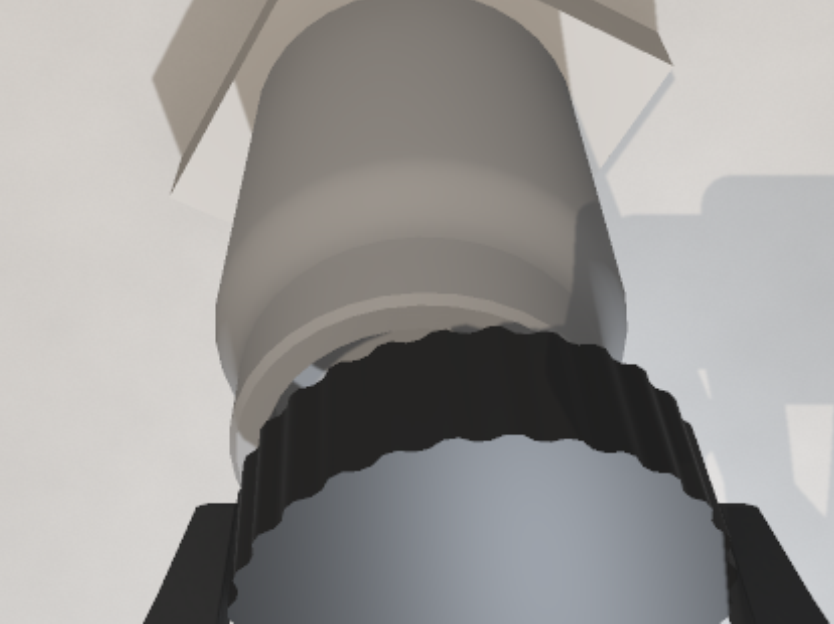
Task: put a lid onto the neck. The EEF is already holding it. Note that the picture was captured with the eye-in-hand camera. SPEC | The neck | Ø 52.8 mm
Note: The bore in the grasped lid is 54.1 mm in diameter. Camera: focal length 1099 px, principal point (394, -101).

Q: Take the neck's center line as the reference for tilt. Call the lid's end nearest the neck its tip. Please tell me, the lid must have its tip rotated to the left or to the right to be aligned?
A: To the right.
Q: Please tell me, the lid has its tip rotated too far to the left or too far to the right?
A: Too far to the left.
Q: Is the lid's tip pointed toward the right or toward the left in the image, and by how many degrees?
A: Toward the left, 3°
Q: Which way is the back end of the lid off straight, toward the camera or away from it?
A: Away from the camera, by 4°.
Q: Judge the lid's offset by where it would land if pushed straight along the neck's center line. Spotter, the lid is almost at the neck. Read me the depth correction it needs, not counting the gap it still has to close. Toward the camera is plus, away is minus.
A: -1 mm
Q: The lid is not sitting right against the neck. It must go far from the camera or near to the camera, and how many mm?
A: Far from the camera, by 1 mm.
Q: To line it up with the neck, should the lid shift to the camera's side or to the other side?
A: the other side
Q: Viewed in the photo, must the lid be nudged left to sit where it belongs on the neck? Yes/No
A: Yes
